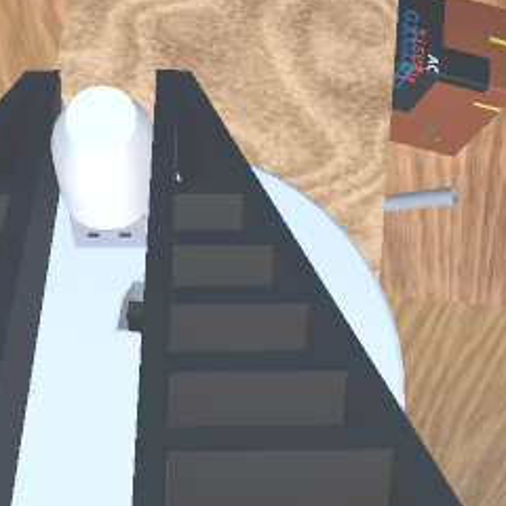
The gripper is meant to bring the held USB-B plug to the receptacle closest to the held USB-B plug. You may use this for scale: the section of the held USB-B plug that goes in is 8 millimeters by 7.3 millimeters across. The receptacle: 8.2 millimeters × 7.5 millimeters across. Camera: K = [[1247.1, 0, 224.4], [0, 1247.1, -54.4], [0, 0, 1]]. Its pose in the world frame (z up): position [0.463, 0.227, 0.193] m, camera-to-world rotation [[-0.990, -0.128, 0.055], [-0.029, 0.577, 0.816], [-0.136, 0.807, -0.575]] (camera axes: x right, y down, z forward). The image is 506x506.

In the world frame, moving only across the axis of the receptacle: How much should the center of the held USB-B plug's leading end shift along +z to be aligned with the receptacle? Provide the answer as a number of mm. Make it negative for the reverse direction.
-5
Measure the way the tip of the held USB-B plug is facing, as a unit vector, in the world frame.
[0.03, 0.99, -0.11]
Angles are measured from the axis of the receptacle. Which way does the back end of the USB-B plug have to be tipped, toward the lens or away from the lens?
Away from the lens
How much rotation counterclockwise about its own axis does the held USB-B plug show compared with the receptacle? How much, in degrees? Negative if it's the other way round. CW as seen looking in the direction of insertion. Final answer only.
9
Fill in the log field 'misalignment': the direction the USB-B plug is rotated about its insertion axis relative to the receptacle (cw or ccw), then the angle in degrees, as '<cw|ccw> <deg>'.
ccw 9
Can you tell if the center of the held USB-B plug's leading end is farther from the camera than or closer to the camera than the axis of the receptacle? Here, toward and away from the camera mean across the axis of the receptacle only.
closer
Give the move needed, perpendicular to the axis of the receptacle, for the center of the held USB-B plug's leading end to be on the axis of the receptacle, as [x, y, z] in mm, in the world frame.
[-2.5, 0.0, -5.3]
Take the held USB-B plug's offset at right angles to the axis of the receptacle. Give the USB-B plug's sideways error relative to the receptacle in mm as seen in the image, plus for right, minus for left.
-4 mm
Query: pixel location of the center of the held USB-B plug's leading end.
(111, 217)
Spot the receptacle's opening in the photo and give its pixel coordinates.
(149, 308)
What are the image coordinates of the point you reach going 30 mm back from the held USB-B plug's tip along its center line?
(101, 125)
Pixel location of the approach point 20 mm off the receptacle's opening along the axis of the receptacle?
(145, 257)
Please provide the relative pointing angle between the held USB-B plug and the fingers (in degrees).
53°
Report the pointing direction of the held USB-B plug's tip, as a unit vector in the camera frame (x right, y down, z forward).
[-0.05, 0.48, 0.88]
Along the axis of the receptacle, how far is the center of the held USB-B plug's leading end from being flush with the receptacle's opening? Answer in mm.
45 mm
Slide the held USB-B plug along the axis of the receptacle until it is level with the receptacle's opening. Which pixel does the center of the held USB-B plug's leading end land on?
(125, 341)
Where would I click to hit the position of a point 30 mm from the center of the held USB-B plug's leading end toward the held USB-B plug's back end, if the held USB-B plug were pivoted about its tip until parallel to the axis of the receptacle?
(97, 92)
